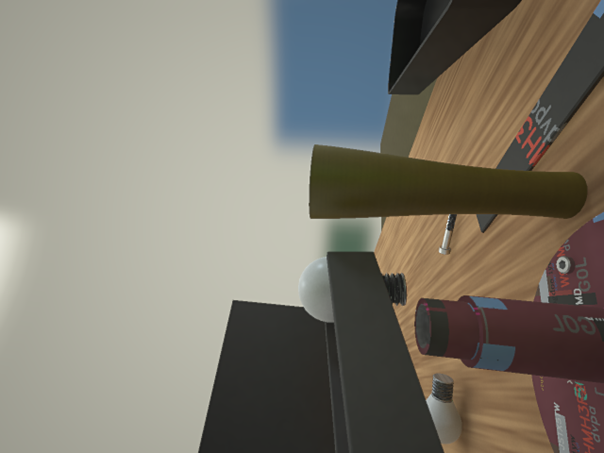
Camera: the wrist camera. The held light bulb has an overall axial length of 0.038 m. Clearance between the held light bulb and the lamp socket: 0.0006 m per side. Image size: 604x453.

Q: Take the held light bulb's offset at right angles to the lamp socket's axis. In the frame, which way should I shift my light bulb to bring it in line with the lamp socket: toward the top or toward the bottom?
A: bottom

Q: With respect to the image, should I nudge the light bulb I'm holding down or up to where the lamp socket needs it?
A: down

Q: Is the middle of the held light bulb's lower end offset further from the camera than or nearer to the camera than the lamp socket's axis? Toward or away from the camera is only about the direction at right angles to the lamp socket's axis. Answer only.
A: Further

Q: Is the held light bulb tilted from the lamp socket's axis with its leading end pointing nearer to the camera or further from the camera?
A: Nearer

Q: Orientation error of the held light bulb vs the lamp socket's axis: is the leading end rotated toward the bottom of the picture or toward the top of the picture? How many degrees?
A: 5° up

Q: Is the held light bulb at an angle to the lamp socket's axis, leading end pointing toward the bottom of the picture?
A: No

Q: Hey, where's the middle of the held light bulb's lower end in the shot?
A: (404, 289)

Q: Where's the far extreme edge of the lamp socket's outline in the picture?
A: (416, 323)

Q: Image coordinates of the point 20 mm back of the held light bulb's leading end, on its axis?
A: (347, 288)

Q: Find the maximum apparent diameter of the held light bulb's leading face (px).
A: 33

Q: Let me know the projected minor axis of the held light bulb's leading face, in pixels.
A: 5

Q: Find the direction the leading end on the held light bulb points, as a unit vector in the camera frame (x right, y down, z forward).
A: [0.98, -0.03, -0.17]

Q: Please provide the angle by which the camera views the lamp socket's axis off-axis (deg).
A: 74

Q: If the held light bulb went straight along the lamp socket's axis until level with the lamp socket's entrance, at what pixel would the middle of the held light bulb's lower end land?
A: (412, 289)

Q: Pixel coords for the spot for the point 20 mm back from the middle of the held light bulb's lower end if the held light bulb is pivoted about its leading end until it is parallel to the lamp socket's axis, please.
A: (347, 284)

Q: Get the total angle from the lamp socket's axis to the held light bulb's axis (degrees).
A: 7
